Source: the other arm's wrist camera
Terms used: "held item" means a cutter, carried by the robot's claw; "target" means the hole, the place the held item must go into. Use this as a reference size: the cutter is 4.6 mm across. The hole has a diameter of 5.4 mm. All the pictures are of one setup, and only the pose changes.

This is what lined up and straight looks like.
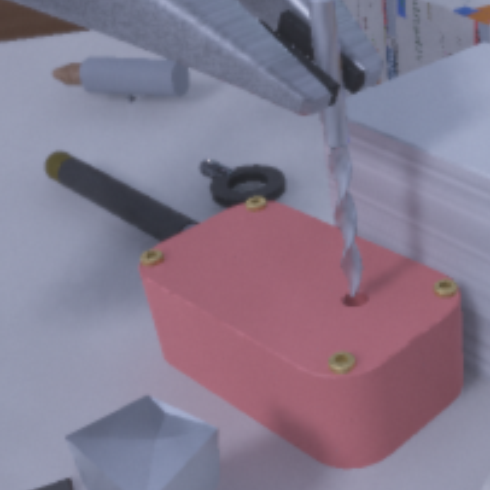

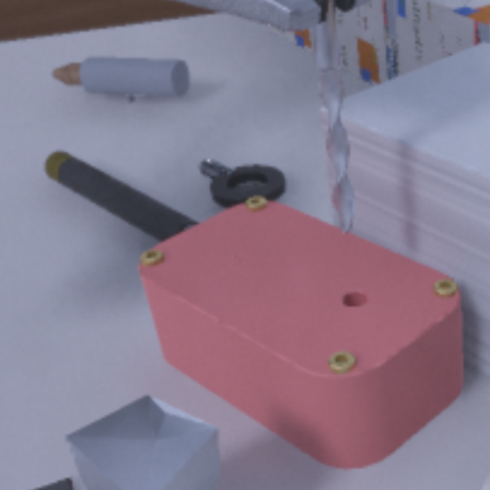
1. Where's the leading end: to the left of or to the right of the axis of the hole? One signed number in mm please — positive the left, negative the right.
0.1

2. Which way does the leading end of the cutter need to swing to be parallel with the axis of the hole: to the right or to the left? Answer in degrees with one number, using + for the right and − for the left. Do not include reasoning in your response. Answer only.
0

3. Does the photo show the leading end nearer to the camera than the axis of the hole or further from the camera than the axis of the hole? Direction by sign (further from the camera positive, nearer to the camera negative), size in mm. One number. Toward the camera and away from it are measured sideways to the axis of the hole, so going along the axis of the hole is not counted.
2.0

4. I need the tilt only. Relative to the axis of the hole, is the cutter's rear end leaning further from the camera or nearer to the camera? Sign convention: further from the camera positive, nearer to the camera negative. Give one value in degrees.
0
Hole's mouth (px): (355, 298)
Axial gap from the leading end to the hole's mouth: 16.5 mm
